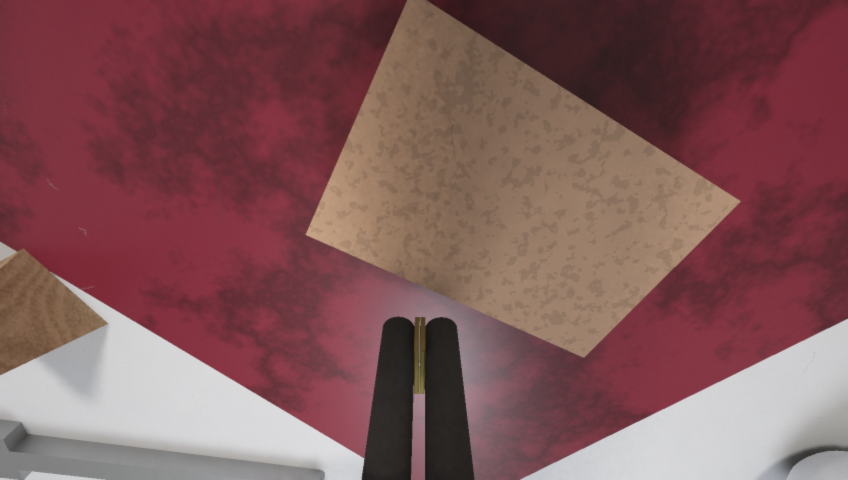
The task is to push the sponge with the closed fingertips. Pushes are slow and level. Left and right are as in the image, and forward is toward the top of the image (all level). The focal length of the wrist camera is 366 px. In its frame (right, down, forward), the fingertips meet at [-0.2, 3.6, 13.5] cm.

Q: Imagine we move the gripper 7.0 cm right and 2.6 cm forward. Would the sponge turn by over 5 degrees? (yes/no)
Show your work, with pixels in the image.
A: The push goes from [419, 338] to [627, 279].
In the image, it goes mostly right.
The center of mass is at [508, 199]. Projected to the push's height, it's at [513, 209].
The push's line passes below the center of mass.
Pushing right, below the center of mass, turns it counterclockwise.
Answer: yes
